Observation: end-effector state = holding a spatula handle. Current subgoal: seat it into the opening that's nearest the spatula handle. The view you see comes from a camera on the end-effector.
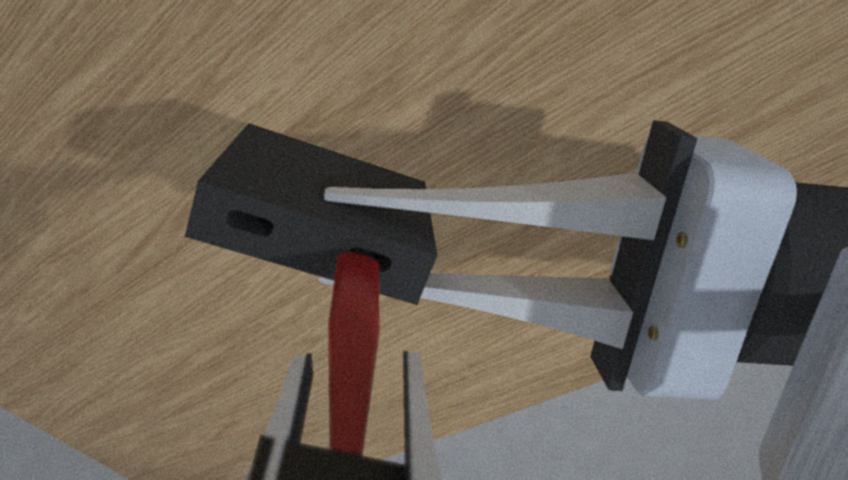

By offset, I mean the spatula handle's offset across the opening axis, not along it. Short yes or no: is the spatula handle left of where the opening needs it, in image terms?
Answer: Yes
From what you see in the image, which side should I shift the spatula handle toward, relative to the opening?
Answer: The right
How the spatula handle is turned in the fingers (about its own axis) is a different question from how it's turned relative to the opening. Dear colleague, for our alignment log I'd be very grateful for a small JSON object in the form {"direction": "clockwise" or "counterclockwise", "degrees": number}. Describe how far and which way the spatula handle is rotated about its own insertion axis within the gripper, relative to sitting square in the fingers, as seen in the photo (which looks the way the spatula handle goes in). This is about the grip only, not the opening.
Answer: {"direction": "clockwise", "degrees": 18}
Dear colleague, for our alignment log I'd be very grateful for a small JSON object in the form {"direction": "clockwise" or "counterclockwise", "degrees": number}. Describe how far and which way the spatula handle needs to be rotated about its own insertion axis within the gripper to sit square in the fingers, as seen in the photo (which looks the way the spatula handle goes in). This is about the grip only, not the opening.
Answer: {"direction": "counterclockwise", "degrees": 18}
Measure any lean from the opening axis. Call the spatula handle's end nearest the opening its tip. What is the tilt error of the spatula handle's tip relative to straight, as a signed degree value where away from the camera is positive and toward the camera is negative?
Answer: +3°
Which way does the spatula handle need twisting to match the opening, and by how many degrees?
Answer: Clockwise, 2°
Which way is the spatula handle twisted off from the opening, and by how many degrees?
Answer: Counterclockwise, 2°
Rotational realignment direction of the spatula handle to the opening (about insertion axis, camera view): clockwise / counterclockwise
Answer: clockwise
